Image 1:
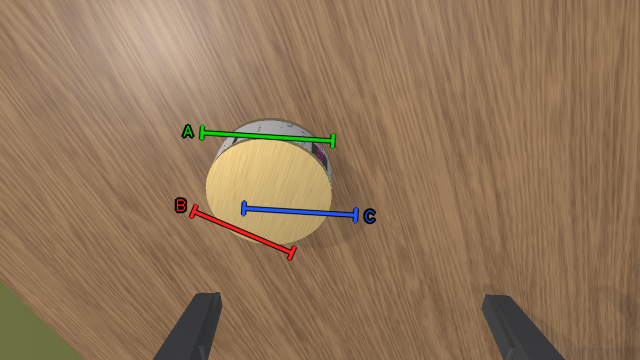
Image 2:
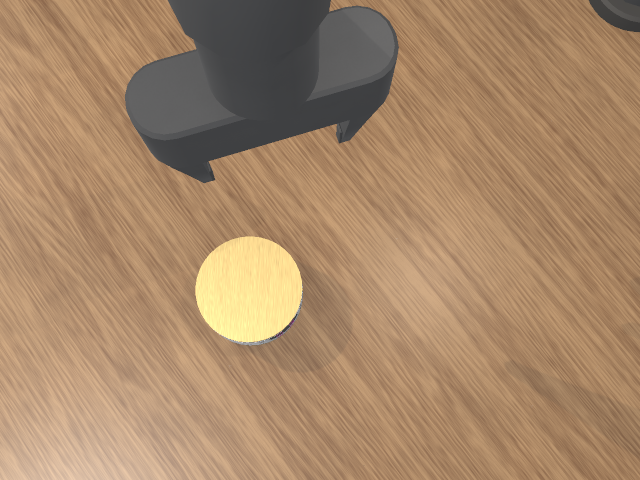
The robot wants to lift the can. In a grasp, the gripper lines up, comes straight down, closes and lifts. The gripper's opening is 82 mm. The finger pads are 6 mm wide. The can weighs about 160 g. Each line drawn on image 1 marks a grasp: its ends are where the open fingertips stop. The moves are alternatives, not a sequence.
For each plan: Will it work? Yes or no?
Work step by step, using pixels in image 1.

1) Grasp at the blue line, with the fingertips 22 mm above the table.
Open fingertips: [243, 208] and [355, 215]
Way in: a finger hits the can at [239, 221].
Answer: No

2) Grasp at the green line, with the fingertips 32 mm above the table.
Open fingertips: [202, 132] and [332, 140]
Way in: clear.
The fingers overlap it by 3 mm from their tips.
They only catch its edge, so the first finger pushes it aside.
Answer: No
